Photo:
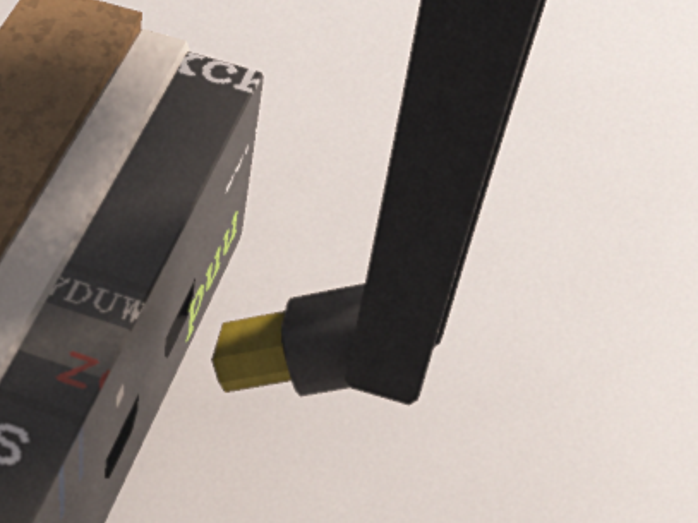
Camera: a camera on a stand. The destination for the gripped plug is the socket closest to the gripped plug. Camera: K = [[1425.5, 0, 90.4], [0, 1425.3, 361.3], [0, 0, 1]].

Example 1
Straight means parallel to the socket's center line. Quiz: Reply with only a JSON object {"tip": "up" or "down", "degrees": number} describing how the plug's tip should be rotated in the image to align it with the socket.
{"tip": "up", "degrees": 28}

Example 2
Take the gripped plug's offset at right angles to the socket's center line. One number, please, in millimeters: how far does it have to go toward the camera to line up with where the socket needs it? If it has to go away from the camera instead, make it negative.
-3 mm

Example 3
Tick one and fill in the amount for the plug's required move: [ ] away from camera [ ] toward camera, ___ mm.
Away from camera, 3 mm

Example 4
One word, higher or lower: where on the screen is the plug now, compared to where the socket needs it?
lower

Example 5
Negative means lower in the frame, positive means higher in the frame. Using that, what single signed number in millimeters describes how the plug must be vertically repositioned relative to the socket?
+4 mm

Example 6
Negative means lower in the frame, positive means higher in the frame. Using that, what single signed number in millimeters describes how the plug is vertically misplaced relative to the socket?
-4 mm

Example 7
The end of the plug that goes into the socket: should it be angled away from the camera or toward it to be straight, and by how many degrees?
Toward the camera, 7°

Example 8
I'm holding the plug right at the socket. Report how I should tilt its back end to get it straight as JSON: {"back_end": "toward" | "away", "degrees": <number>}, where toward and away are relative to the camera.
{"back_end": "away", "degrees": 7}

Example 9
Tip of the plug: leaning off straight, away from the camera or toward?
Away
